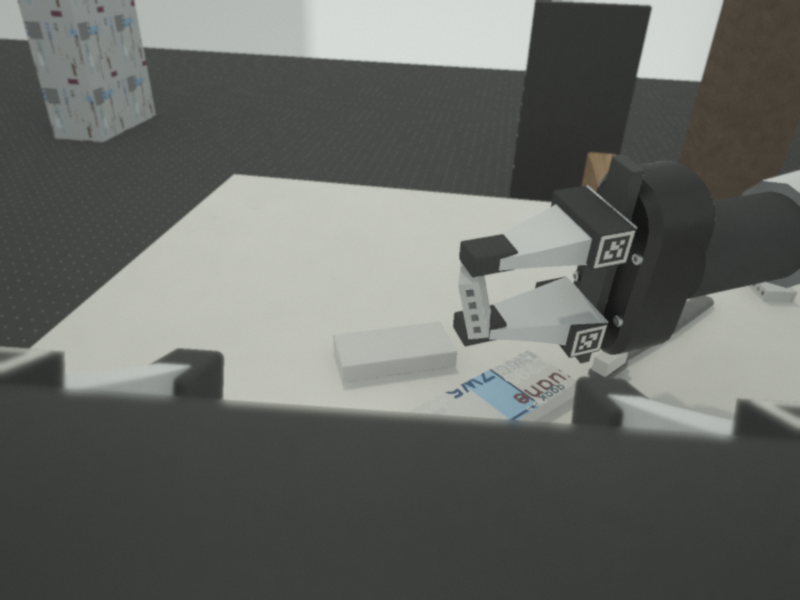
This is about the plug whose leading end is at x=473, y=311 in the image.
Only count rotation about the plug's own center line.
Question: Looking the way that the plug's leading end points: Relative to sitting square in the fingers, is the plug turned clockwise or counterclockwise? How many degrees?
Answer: Clockwise, 14°
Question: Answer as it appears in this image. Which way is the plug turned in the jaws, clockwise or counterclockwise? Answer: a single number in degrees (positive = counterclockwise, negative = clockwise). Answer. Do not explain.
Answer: 14
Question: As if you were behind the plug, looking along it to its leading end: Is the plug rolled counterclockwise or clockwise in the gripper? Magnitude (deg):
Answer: Clockwise, 14°
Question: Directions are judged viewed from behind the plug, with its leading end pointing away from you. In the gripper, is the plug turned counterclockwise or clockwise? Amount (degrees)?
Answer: Clockwise, 14°
